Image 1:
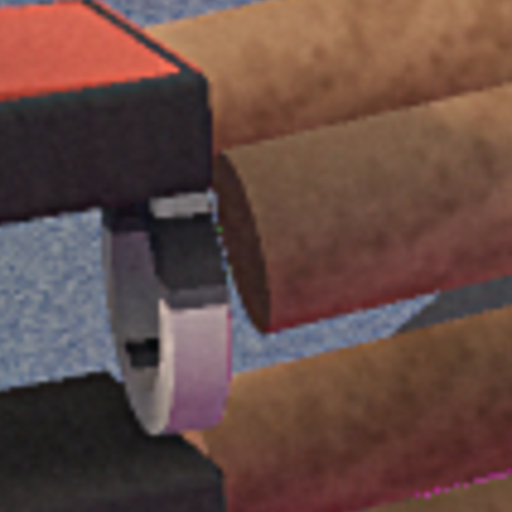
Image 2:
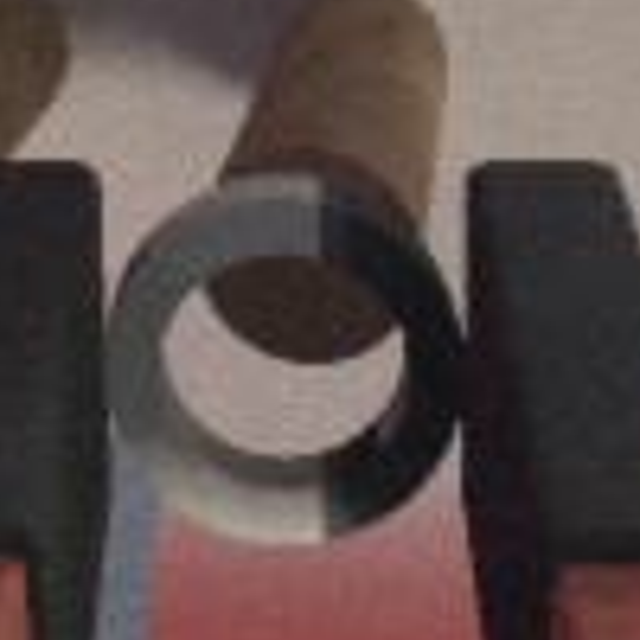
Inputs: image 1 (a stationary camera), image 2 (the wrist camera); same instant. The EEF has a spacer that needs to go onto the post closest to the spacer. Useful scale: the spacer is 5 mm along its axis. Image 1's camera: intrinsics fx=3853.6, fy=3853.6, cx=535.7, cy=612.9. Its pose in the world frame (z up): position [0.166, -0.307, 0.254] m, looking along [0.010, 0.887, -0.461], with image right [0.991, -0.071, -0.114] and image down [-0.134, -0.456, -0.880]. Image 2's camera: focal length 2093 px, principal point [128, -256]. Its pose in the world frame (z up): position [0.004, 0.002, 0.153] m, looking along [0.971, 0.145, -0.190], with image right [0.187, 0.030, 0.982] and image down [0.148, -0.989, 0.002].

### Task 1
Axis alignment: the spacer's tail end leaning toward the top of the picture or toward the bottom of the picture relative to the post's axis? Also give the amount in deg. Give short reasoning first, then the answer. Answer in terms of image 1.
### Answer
Leading end at [194, 286]
10 mm back along its center line: [72, 301]
If it were straight, that would be at [74, 314]
The difference has a component of 13.9 px toward the top of the picture
At about 12.57 px/mm, that's 13.9 / 12.57 = 1.1 mm
Its tail end leans asin(1.1 / 10) = 6° that way, so its leading end points toward the bottom of the picture
=> 6° up
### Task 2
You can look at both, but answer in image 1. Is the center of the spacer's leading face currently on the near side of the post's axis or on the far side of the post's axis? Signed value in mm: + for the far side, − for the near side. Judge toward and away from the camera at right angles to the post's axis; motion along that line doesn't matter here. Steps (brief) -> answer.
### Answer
Image 1: leading end at [194, 286], post at [241, 243]
Image 2: leading end at [283, 342], post at [306, 256]
Let g be the gap along the axis, d the offset away from image 1's camera, and s the offset downward in image 1
s ≈ 2.4 mm
In image 1 it looks 4.5 mm out along the axis: 0.98 g + 0.2 d = 4.5
In image 2 it looks 5.7 mm out along the axis: 0.37 g - 0.73 d + 0.57 s = 5.7
Solving: g = 5.3 mm, d = -3.3 mm
=> -3.3
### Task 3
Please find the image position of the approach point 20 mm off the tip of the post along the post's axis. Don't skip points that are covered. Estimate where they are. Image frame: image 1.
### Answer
[4, 300]
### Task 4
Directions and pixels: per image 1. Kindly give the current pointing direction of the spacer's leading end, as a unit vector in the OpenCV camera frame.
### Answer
[0.94, -0.15, 0.31]
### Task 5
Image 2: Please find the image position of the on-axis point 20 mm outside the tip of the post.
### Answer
[271, 380]
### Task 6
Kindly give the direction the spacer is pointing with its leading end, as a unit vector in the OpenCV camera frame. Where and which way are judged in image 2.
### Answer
[0.07, -0.13, 0.99]
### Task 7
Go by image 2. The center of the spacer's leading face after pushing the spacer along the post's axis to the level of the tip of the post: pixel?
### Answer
[292, 311]
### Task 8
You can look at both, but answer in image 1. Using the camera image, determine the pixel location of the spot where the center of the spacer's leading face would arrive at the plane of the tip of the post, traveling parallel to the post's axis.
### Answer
[256, 271]
